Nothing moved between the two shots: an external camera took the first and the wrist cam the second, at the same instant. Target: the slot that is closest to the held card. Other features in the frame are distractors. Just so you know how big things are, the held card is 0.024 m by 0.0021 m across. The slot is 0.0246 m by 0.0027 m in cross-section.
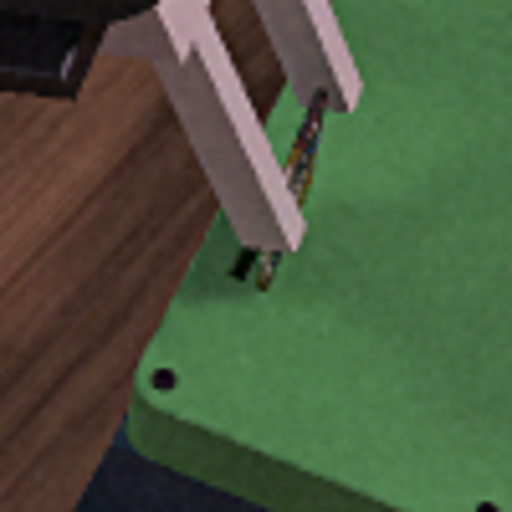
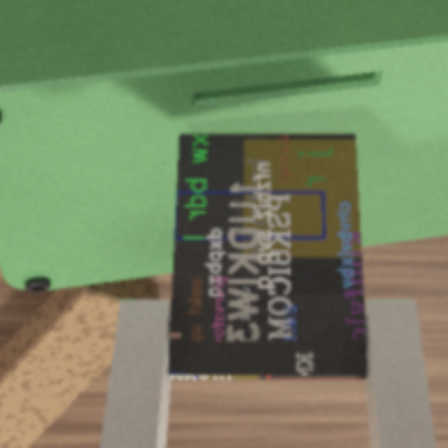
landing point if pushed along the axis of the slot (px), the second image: [262, 108]
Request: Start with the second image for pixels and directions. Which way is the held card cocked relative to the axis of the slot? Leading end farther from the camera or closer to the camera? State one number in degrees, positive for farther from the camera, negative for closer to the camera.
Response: 1
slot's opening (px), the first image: [262, 228]
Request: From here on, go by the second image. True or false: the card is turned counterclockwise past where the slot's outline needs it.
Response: True
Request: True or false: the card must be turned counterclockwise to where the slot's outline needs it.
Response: False
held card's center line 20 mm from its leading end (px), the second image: [267, 279]
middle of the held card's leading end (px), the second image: [267, 136]
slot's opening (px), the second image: [287, 89]
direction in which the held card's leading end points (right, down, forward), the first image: [-0.18, 0.35, 0.92]
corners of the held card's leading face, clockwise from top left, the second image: [178, 133], [355, 132], [355, 139], [179, 140]
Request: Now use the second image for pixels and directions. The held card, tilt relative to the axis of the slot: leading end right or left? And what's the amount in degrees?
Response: 9° right
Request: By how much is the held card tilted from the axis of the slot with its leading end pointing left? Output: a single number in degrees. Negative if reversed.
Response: -9
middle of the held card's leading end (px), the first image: [283, 236]
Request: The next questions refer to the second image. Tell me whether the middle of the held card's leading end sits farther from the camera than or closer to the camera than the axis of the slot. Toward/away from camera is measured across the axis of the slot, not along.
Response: farther
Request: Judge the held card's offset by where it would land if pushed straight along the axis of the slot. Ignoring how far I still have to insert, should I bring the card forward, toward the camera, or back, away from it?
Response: I should bring it forward.
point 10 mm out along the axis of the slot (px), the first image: [270, 194]
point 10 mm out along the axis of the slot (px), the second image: [300, 156]
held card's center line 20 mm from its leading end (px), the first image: [293, 179]
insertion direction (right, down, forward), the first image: [-0.23, 0.48, 0.85]
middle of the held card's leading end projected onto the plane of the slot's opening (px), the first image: [280, 251]
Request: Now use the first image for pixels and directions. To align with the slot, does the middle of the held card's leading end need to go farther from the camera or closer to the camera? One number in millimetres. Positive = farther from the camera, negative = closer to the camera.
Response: 4.1
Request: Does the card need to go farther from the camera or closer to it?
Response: Farther from the camera, by 4.1 mm.
